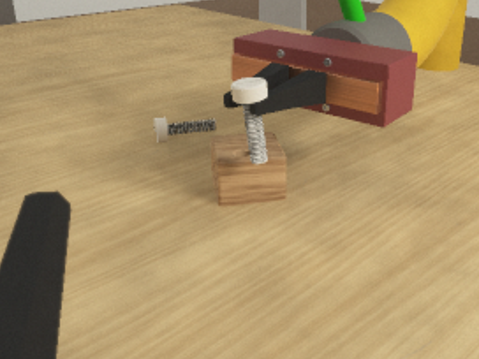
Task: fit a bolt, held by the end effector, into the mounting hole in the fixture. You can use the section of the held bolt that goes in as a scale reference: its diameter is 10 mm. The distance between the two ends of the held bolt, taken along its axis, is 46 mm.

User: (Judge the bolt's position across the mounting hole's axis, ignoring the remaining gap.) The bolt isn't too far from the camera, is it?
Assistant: No, it isn't.
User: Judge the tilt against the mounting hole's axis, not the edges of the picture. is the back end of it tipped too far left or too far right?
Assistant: left
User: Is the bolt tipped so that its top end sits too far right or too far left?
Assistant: left
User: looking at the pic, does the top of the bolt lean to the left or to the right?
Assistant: left
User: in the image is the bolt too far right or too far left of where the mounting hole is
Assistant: too far right
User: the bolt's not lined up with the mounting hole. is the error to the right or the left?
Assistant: to the right
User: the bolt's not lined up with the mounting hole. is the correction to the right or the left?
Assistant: to the left
